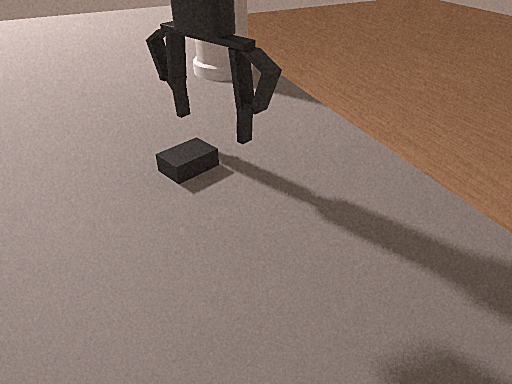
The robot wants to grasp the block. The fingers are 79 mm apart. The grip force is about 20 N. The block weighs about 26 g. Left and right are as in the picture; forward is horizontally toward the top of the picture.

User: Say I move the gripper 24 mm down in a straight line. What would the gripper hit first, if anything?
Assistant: Nothing
